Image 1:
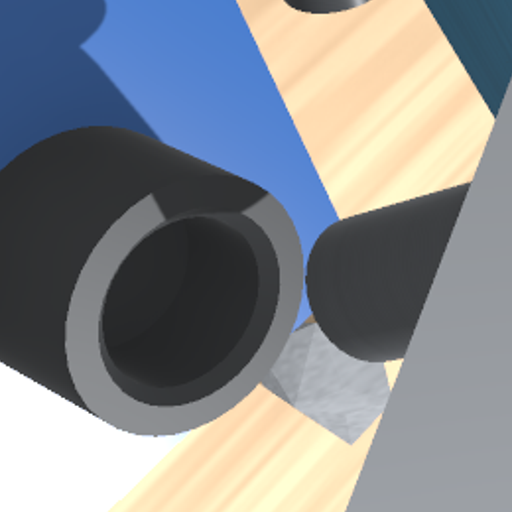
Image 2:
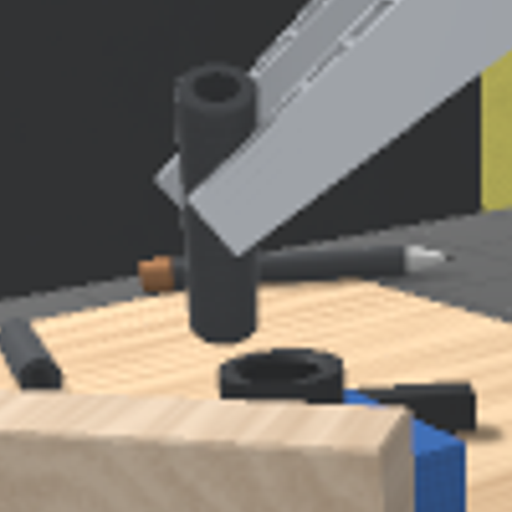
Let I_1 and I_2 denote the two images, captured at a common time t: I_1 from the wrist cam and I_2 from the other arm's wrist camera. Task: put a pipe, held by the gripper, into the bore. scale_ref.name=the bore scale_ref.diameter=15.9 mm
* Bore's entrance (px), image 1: (195, 308)
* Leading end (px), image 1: (370, 289)
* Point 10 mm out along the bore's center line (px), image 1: (276, 349)
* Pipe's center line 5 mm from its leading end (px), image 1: (406, 281)
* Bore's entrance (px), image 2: (280, 366)
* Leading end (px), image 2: (224, 319)
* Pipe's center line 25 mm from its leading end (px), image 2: (220, 217)
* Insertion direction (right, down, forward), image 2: [0.06, 0.94, 0.32]
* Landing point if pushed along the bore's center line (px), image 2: (228, 374)
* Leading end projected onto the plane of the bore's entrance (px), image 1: (285, 249)
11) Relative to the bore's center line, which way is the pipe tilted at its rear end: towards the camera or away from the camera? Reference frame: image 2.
Towards
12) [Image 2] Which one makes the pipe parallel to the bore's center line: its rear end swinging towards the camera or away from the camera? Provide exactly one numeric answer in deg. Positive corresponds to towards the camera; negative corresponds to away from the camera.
-30.0
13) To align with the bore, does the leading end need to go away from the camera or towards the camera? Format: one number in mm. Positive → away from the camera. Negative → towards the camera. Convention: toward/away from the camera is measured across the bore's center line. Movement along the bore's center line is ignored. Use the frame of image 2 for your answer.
2.8
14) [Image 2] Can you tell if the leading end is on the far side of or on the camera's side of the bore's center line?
Camera's side
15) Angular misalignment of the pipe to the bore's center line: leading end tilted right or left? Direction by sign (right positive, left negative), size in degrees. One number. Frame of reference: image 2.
-2.4
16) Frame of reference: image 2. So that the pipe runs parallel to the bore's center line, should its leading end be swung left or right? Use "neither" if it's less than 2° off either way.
Right
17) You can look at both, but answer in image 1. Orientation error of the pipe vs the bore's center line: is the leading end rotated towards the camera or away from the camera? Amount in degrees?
21.1° away
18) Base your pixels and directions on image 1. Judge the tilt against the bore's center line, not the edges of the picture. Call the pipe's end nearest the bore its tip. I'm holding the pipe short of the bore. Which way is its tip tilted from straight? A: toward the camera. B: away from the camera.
B
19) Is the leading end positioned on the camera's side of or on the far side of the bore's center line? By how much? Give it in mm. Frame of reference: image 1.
6.2 mm to the far side
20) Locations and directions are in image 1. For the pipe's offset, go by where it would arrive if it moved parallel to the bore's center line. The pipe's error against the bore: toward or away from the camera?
Away
